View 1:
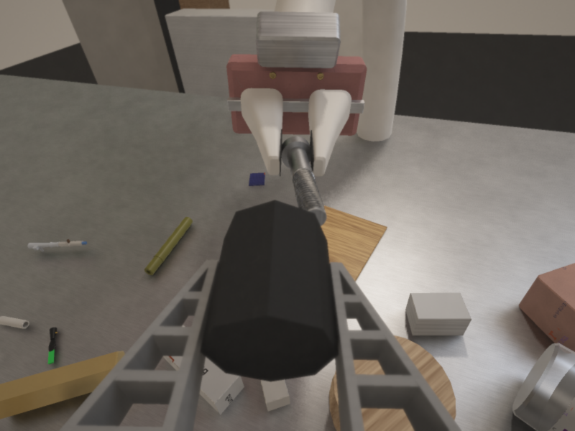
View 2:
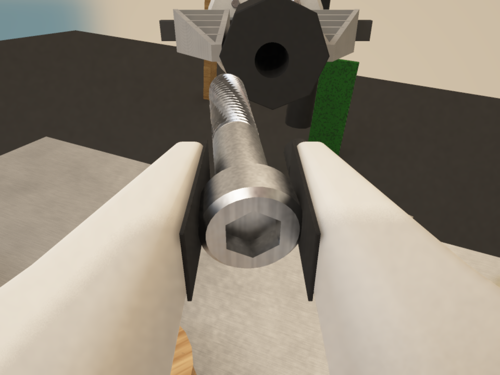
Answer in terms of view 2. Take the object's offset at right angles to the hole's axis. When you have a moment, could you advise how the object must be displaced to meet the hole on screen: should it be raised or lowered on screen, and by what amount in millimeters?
Raised, 6 mm
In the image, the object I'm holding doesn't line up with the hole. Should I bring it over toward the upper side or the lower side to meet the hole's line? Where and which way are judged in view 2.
upper
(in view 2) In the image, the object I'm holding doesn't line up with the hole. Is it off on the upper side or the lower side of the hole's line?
lower
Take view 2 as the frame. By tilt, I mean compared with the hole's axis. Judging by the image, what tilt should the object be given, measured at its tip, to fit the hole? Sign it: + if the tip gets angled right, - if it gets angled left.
7°
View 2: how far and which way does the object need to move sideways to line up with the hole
16 mm right
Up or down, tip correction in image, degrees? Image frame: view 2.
Down 5°
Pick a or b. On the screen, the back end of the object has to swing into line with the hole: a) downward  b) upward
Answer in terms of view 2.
b
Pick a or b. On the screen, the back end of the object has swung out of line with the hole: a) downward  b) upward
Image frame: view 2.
a
